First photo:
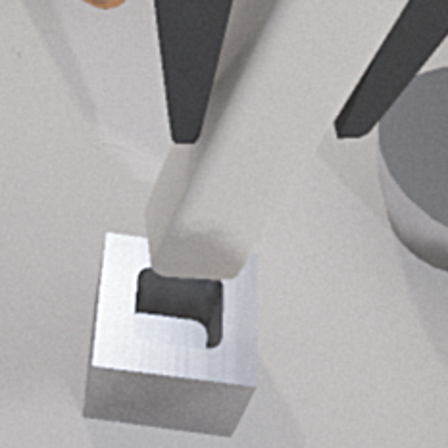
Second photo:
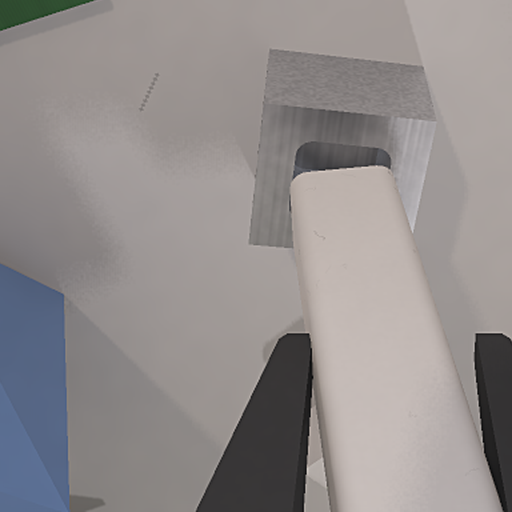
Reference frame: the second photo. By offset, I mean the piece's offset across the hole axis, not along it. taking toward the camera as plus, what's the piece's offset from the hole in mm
+4 mm

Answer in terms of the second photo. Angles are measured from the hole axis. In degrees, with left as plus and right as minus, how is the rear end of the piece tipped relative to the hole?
-6°

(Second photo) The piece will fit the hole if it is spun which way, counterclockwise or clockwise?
clockwise

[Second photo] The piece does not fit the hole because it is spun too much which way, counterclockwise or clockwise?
counterclockwise

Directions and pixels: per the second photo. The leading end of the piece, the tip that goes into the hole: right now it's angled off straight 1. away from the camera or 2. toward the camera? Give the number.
2
